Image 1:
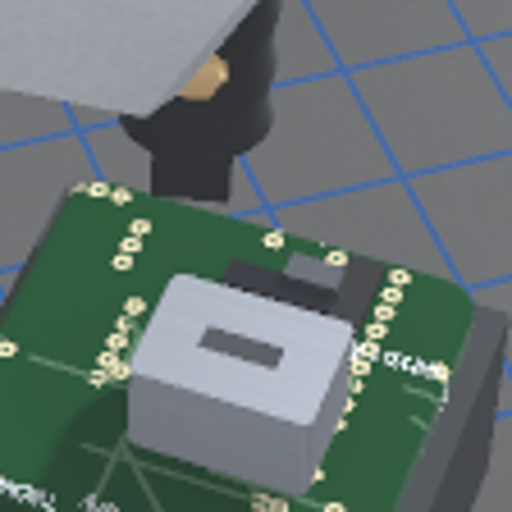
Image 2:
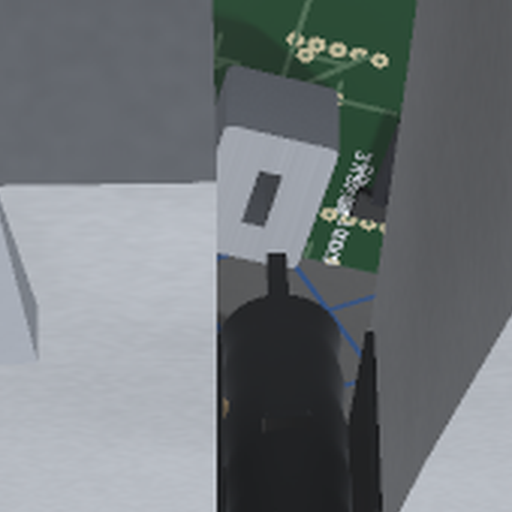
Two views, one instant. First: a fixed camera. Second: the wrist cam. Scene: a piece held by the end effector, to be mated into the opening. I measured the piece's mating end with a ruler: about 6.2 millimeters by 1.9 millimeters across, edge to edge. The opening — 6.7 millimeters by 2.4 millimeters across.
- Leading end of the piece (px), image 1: [190, 191]
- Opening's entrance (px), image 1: [241, 347]
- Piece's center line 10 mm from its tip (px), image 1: [195, 100]
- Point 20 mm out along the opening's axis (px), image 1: [249, 187]
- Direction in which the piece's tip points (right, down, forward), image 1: [0.08, 0.69, 0.72]
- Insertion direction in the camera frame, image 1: [0.11, 0.65, 0.75]
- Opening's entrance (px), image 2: [261, 199]
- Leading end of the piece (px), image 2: [275, 277]
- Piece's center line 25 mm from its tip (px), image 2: [287, 478]
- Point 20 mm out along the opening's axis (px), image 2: [256, 337]
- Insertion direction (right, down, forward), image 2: [0.00, -0.70, 0.71]
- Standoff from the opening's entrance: 17.0 mm
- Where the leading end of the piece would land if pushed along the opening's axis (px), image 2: [279, 162]
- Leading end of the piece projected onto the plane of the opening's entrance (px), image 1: [186, 326]

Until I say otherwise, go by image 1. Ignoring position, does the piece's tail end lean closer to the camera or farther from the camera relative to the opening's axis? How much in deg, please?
Farther, 3°

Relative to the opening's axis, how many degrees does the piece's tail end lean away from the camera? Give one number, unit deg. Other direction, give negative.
+3

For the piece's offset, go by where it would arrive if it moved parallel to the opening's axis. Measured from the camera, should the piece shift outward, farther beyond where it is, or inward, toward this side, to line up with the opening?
Inward

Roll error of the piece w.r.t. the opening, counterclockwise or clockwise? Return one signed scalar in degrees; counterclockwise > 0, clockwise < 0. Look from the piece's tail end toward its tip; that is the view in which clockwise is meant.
+15

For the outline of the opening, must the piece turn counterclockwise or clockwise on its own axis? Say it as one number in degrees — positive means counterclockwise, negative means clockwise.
-15

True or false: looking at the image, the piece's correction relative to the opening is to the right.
True

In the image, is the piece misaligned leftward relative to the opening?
Yes
